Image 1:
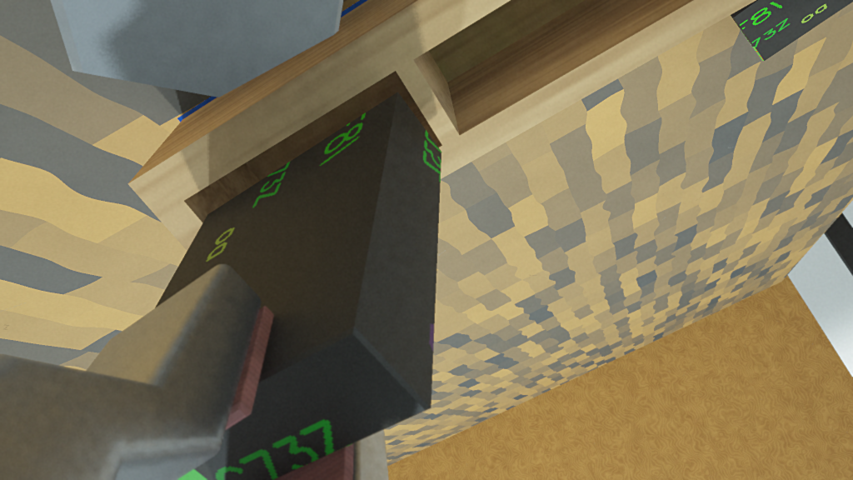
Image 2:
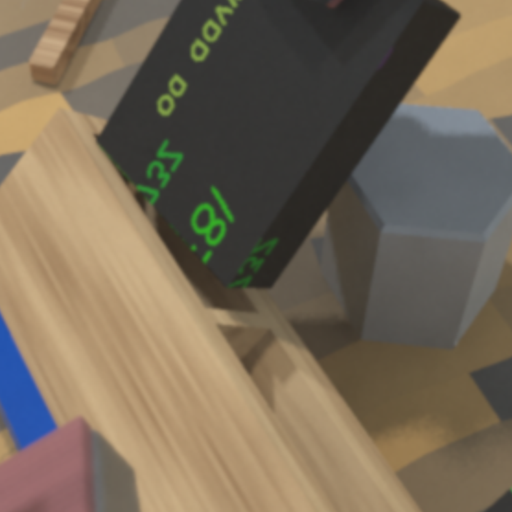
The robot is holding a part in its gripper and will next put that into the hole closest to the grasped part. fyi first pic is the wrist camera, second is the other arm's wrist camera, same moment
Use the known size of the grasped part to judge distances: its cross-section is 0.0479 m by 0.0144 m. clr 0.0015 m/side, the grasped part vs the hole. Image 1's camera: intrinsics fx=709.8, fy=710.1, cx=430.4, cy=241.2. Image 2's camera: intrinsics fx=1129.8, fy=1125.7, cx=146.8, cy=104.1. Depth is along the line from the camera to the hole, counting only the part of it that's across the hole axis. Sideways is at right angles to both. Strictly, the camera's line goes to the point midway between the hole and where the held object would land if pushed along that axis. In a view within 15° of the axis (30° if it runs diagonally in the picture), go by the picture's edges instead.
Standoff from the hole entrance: 3.1 mm
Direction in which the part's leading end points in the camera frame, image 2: [-0.50, 0.81, 0.31]
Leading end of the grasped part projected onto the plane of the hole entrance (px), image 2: (170, 223)
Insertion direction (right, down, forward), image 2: [-0.58, 0.74, 0.35]
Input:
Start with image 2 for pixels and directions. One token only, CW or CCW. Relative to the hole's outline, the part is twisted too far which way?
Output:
CCW
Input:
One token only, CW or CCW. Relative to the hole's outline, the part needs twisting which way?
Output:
CW
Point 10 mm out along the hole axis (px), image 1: (305, 193)
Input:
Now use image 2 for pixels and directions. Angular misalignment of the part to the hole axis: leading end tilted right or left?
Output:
Right
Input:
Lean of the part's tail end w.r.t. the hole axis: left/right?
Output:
Left
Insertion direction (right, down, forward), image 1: [-0.04, -0.47, 0.88]
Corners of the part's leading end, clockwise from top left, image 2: (97, 144), (138, 150), (267, 288), (226, 288)
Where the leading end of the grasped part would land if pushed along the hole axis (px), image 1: (322, 177)
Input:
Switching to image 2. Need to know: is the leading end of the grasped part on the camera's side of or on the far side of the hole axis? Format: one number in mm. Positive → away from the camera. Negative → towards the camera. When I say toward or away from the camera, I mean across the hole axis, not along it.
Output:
-2.3
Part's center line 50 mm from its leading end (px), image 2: (307, 14)
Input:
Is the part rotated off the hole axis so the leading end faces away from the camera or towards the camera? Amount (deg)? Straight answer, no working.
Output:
Towards, 2 deg
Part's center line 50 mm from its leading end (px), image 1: (263, 355)
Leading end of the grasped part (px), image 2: (178, 213)
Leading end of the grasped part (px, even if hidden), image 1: (321, 183)
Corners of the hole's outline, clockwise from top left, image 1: (183, 200), (395, 70), (442, 145), (237, 263)
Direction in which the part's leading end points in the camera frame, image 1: [0.03, -0.55, 0.83]
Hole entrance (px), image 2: (172, 220)
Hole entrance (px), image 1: (311, 173)
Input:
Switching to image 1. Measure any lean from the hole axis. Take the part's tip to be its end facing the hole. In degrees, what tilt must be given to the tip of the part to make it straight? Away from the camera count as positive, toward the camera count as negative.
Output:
+6°
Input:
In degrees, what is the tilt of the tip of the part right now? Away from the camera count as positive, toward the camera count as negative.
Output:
-6°
